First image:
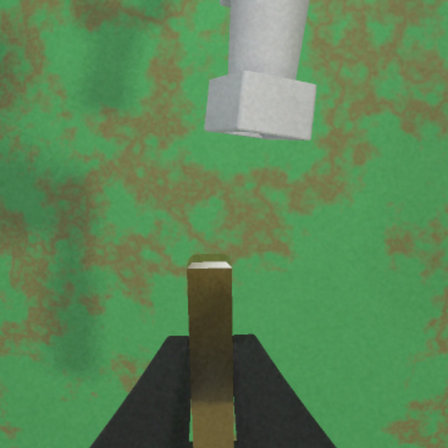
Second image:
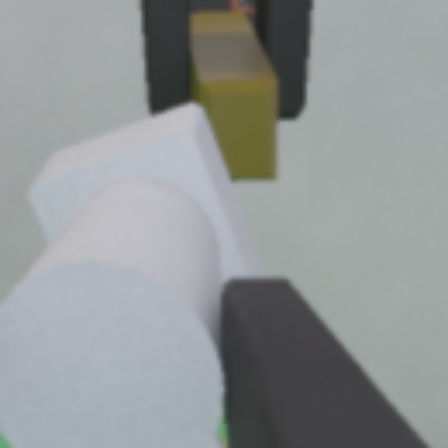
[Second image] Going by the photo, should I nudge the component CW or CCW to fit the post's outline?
Nudge it 20.7° CW.
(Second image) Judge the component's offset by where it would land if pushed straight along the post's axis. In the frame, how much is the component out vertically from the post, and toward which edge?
2 mm, toward the bottom edge
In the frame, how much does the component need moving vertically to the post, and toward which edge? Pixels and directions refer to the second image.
2 mm, toward the top edge
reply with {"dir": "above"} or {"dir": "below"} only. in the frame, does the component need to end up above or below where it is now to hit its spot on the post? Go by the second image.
{"dir": "above"}
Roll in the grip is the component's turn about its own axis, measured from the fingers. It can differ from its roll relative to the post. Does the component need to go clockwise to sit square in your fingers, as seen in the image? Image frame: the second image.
Yes
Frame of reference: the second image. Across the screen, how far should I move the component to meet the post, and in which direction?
10 mm to the right
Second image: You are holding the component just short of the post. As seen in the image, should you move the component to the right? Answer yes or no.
Yes
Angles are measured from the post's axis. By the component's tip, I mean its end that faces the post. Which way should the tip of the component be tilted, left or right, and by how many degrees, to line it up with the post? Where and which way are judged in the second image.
Left, 7.5 degrees
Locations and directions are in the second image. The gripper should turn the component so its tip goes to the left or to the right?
So the tip goes to the left.
